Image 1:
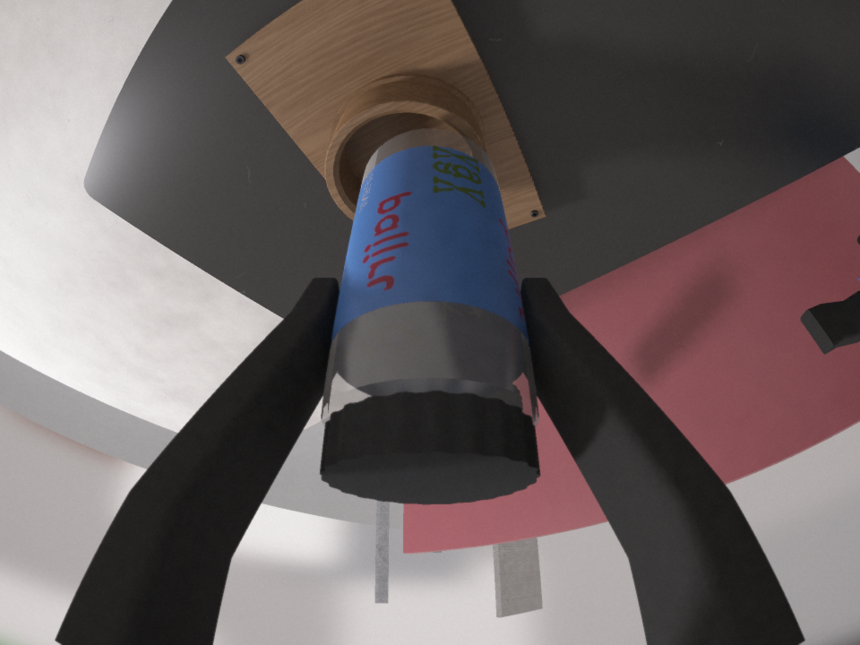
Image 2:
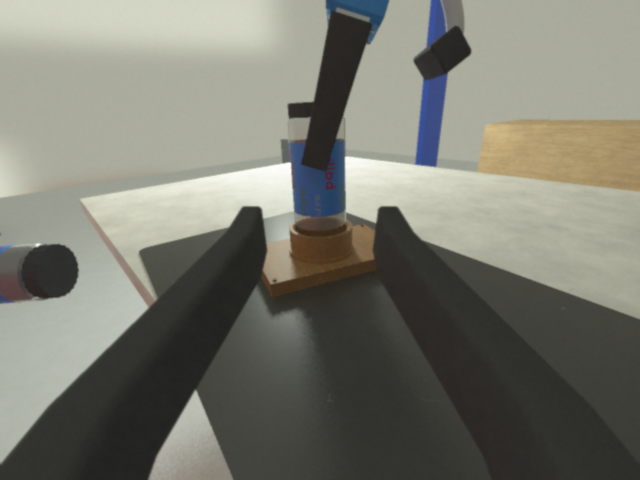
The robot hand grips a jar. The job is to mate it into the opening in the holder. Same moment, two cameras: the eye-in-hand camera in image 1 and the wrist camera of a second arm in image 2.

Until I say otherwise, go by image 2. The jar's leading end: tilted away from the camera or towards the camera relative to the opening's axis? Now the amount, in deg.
1.0 degrees towards
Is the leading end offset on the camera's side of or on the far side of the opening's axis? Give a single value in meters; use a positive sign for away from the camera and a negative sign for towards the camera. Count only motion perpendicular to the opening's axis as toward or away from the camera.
-0.009
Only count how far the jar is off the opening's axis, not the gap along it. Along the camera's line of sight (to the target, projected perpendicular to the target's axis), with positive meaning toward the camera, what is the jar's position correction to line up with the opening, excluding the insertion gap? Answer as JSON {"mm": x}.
{"mm": -9}
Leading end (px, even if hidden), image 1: (429, 184)
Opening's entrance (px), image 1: (406, 176)
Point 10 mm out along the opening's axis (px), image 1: (405, 190)
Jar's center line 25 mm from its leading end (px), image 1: (429, 224)
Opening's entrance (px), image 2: (320, 225)
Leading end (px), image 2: (320, 222)
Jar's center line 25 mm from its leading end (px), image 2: (319, 199)
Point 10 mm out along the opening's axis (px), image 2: (320, 216)
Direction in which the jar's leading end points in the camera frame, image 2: [0.04, 0.92, 0.39]
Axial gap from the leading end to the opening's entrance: 0.007 m
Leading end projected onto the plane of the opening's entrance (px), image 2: (320, 228)
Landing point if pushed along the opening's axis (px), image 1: (429, 175)
